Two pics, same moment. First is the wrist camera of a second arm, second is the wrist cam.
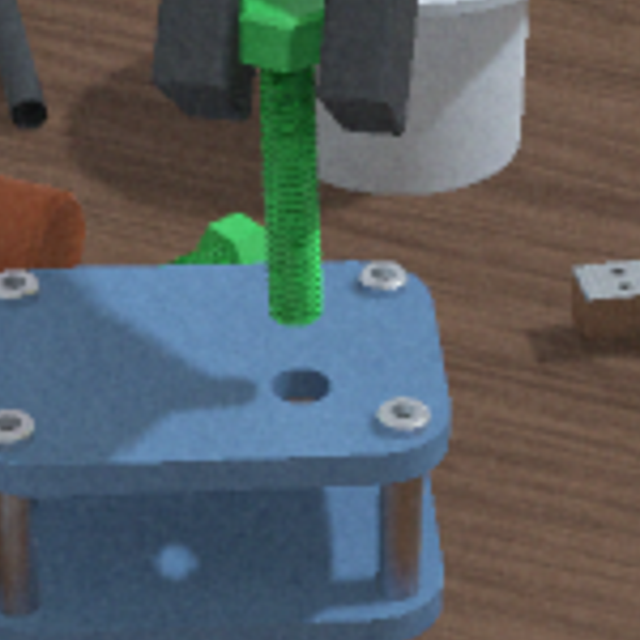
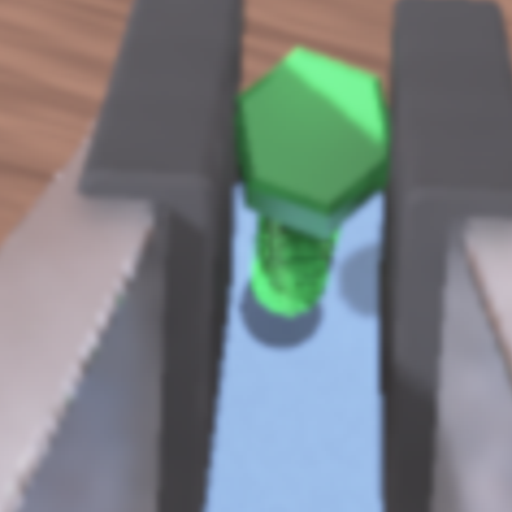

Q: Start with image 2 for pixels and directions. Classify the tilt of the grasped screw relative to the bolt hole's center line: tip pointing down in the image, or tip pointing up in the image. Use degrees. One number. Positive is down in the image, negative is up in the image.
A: 0

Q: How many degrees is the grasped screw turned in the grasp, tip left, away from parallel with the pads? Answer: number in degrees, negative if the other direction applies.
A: 2
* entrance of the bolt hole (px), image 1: [301, 385]
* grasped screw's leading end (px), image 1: [295, 313]
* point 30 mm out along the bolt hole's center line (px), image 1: [303, 153]
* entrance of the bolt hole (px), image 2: [282, 306]
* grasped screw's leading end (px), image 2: [289, 276]
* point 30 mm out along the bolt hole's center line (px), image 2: [281, 207]
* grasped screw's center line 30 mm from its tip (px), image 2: [308, 167]
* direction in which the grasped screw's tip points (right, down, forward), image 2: [-0.05, 0.45, 0.89]
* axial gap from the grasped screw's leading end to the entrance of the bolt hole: 9.7 mm
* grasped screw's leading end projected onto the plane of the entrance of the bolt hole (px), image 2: [289, 305]
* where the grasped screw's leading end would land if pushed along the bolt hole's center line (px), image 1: [295, 385]

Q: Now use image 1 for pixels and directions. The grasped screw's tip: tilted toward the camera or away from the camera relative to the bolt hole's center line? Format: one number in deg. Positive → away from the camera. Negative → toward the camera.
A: 0
